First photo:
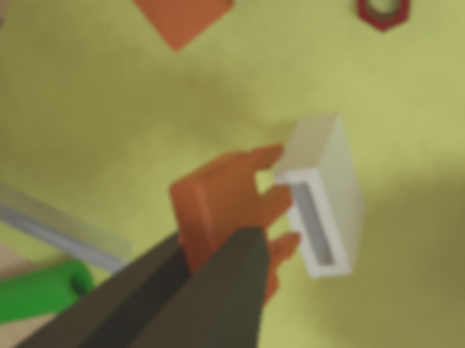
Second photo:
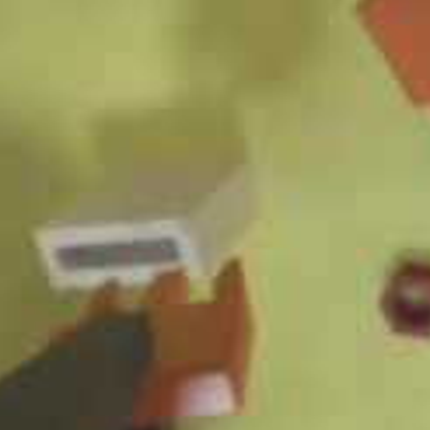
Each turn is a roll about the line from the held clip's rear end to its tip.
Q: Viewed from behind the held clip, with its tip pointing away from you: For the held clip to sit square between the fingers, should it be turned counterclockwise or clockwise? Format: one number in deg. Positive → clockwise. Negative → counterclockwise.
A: 3

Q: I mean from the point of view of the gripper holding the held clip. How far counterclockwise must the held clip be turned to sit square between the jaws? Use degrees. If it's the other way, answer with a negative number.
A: -3

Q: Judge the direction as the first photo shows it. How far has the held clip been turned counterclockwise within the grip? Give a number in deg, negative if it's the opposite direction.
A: 3
